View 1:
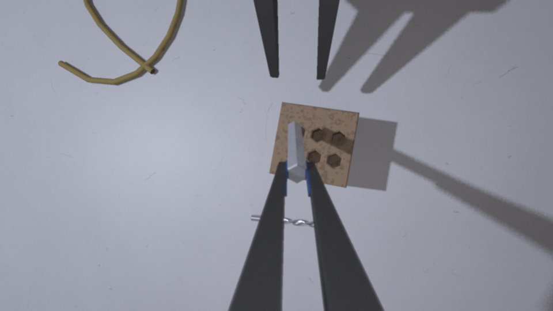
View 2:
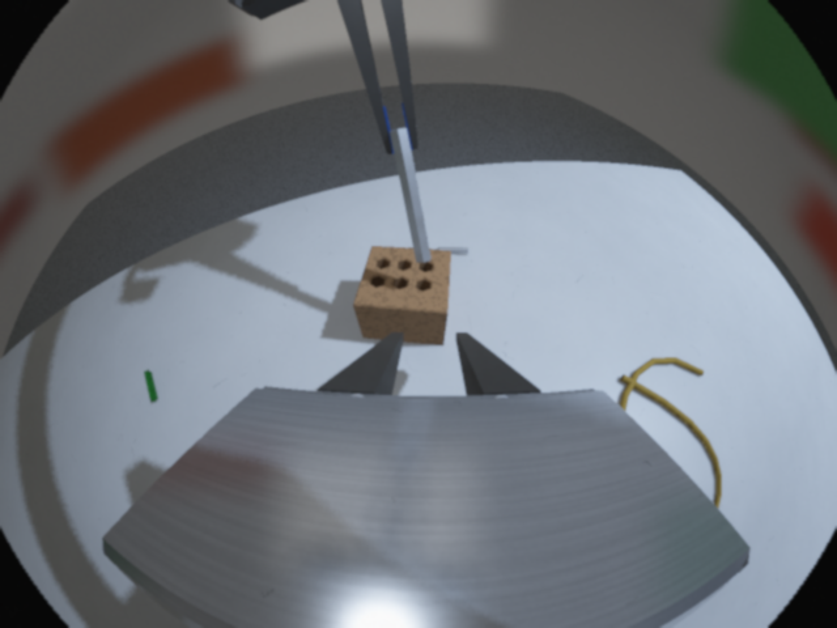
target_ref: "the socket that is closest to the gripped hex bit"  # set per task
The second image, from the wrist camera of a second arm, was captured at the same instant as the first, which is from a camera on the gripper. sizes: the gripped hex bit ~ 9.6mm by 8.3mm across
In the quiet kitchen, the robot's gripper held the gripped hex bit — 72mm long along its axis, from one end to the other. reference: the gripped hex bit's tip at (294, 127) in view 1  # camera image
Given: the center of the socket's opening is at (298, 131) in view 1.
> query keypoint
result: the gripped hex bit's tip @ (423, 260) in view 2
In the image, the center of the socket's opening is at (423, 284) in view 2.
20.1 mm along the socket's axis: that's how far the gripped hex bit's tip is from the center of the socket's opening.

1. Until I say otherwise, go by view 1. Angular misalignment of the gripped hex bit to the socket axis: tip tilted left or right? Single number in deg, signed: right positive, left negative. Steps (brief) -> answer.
Tip at (294, 127)
50 mm back along its center line: (295, 155)
If it were straight, that would be at (279, 113)
The difference has a component of 14.5 px right
At about 1.99 px/mm, that's 14.5 / 1.99 = 7.3 mm
Its tail end leans asin(7.3 / 50) = 8° that way, so its tip points left
Answer: -8
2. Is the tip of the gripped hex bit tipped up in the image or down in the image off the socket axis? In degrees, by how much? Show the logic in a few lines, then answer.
Tip at (294, 127)
50 mm back along its center line: (295, 155)
If it were straight, that would be at (279, 113)
The difference has a component of 41.4 px down in the image
At about 2.0 px/mm, that's 41.4 / 2.0 = 20.7 mm
Its tail end leans asin(20.7 / 50) = 24° that way, so its tip points up in the image
Answer: 24 deg up
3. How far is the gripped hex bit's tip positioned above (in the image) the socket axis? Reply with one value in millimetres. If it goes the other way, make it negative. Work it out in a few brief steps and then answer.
Tip at (294, 127), socket at (298, 131)
Gap along the axis ≈ 20.1 mm
Pushed straight in, it lands at (298, 131)
Its miss has a component of 0.1 px up in the image
Scale that way ≈ 1.39 px/mm
Offset = 0.1 / 1.39 = 0.1 mm
Answer: 0.1
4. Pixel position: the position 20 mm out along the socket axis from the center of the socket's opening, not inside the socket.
(294, 127)
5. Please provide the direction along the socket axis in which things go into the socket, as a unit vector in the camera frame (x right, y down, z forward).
[0.20, 0.06, 0.98]
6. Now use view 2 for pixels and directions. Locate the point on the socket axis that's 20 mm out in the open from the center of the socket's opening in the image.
(423, 260)
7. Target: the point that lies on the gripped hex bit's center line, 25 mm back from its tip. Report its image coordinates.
(415, 217)
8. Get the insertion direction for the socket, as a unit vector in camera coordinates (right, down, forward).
[0.00, 0.58, 0.81]
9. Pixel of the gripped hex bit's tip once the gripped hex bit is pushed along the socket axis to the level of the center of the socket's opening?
(423, 284)
